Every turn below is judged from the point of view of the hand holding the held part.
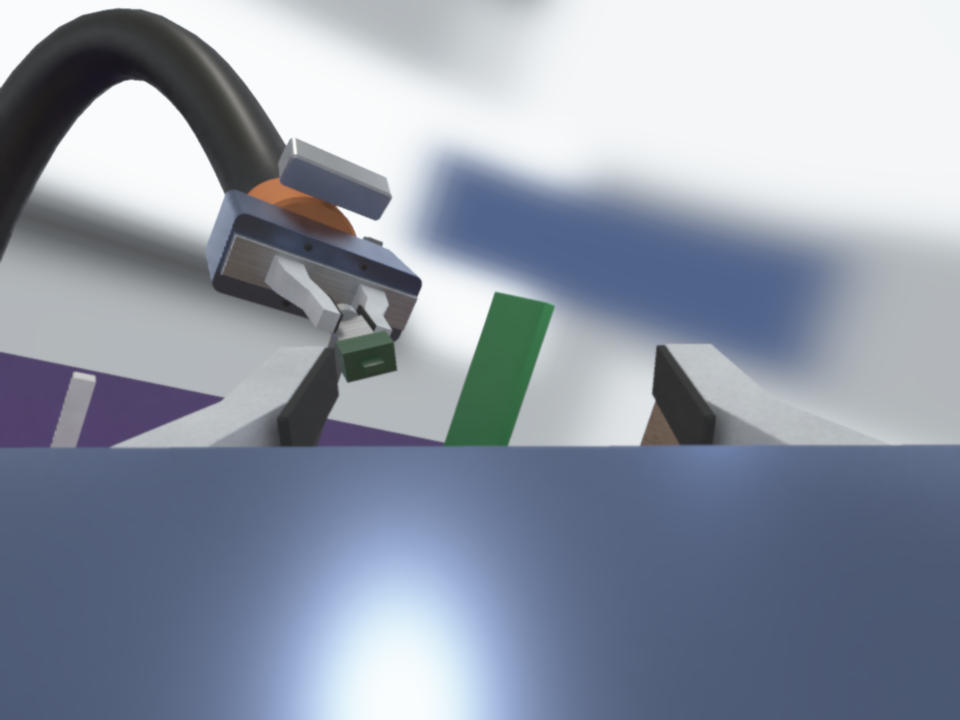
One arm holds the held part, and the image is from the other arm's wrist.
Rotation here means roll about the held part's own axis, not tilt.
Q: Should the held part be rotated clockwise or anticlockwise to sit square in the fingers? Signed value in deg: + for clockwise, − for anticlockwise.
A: -30
